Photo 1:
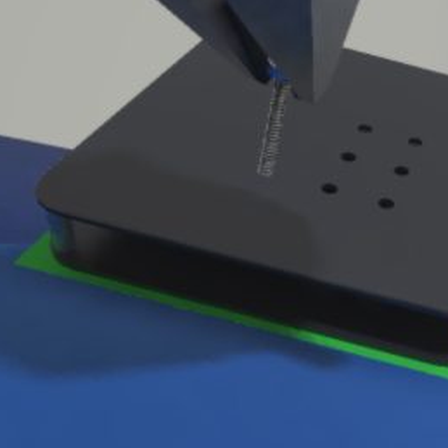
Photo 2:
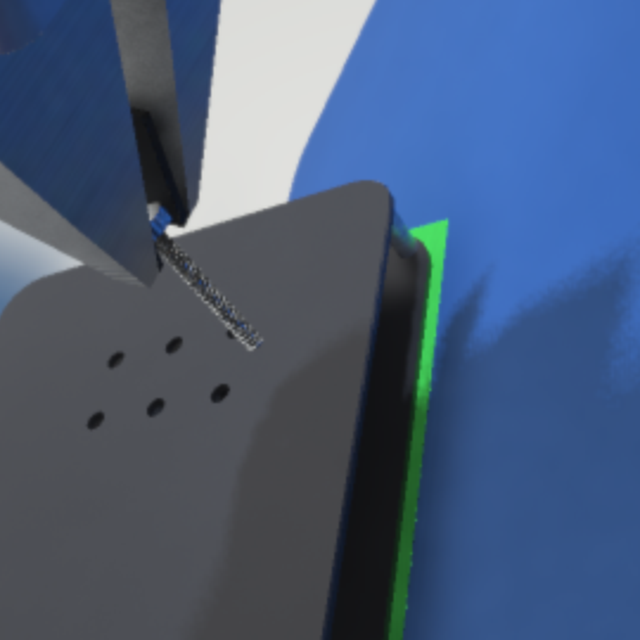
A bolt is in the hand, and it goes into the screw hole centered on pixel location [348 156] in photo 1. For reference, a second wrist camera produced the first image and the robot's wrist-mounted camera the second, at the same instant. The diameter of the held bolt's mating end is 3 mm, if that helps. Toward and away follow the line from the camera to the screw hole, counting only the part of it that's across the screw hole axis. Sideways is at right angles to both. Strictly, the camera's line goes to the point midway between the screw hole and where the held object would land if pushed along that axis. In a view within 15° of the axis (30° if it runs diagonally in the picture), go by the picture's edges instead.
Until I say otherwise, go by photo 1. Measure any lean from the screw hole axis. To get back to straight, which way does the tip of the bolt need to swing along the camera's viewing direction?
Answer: Away from the camera
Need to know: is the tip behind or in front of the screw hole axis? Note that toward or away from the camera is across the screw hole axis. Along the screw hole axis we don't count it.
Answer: In front
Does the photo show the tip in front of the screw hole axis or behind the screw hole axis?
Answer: In front
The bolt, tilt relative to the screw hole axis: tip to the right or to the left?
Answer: Left
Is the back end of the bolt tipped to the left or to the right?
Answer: right
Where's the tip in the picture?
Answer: (264, 172)
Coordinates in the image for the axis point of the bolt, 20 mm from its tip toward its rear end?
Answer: (280, 94)
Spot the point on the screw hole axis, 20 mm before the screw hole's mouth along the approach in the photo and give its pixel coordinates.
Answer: (353, 95)
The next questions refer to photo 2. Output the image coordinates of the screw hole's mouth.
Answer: (155, 407)
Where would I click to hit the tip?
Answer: (255, 344)
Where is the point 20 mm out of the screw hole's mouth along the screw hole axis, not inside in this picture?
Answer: (85, 347)
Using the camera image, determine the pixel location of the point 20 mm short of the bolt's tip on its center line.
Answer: (174, 255)
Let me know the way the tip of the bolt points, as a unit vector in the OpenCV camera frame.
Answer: [0.49, 0.61, 0.62]
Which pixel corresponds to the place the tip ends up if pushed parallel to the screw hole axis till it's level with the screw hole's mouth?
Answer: (315, 406)
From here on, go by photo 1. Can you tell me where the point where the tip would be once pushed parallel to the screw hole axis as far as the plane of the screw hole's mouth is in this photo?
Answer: (265, 235)
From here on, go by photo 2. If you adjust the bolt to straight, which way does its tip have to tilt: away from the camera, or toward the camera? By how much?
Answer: Away from the camera, 9 degrees
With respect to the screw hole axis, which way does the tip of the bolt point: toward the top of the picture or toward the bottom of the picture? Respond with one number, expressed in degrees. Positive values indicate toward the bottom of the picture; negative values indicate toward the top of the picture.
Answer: 2
